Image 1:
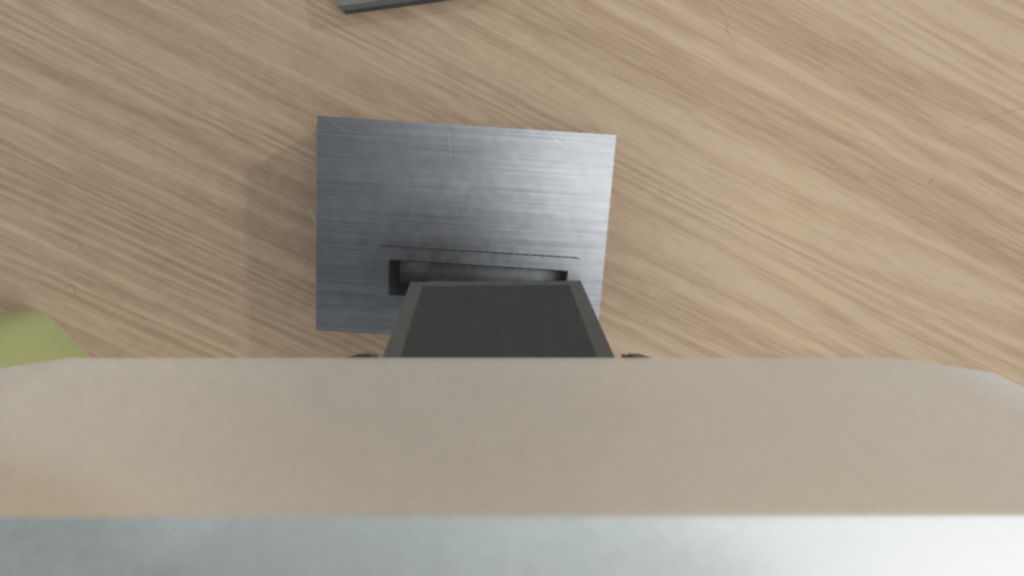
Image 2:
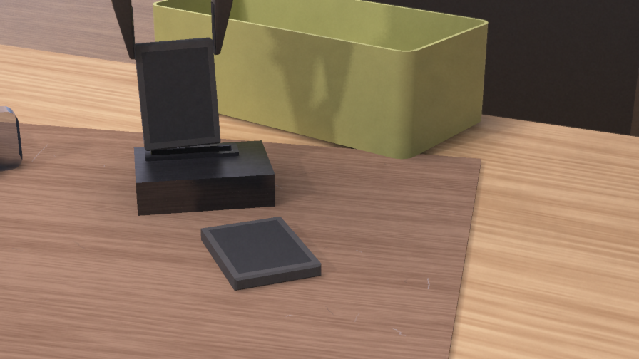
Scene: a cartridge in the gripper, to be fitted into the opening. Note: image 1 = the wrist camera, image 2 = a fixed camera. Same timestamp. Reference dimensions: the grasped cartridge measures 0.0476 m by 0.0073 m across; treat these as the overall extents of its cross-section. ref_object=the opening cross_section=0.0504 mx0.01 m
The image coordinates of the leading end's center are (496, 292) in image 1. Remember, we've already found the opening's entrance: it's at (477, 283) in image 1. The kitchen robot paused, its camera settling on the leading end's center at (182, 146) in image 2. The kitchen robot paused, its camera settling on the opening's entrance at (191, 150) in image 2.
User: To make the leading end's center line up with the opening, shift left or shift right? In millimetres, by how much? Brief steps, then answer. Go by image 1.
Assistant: Leading end at (496, 292), opening at (477, 283)
Gap along the axis ≈ 2.2 mm
Pushed straight in, it lands at (496, 290)
Its miss has a component of 18.5 px right
Scale that way ≈ 3.49 px/mm
Offset = 18.5 / 3.49 = 5.3 mm
Answer: 5.3 mm left
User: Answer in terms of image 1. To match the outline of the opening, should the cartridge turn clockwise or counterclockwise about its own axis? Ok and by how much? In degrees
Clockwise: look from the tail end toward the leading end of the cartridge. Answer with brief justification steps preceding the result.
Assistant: Across its leading end, its midline runs from (415, 292) to (575, 291)
Matched to the opening, that would run from (415, 288) to (575, 296)
So it's rolled about 4° counterclockwise
Answer: 4° clockwise
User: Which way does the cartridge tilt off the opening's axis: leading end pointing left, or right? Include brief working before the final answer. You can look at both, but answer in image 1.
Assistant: Leading end at (496, 292)
30 mm back along its center line: (497, 332)
If it were straight, that would be at (493, 317)
The difference has a component of 3.6 px right
At about 4.18 px/mm, that's 3.6 / 4.18 = 0.9 mm
Its tail end leans asin(0.9 / 30) = 2° that way, so its leading end points left
Answer: Left
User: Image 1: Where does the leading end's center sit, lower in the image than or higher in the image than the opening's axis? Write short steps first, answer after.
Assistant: Leading end at (496, 292), opening at (477, 283)
Gap along the axis ≈ 2.2 mm
Pushed straight in, it lands at (496, 290)
Its miss has a component of 7.3 px toward the bottom of the picture
Scale that way ≈ 3.43 px/mm
Offset = 7.3 / 3.43 = 2.1 mm
Answer: Lower
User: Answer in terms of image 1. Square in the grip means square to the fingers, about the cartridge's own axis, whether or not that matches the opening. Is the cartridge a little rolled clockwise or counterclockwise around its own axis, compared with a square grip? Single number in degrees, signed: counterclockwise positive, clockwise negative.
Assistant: 0
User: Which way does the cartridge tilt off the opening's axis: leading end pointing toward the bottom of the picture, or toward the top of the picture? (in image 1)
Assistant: Up
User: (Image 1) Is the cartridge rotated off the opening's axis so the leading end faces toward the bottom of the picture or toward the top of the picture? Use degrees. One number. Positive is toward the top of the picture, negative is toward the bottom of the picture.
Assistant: 7
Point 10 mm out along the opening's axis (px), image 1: (475, 290)
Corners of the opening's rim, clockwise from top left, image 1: (390, 260), (566, 271), (564, 305), (389, 295)
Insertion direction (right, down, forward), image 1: [0.00, -0.20, 0.98]
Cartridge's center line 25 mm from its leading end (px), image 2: (179, 107)
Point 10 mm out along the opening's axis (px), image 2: (191, 135)
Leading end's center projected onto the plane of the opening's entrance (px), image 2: (182, 149)
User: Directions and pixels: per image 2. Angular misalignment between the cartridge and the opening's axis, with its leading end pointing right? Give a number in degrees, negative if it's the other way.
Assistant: 2
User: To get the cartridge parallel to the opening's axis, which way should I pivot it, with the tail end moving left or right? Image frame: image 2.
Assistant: Right
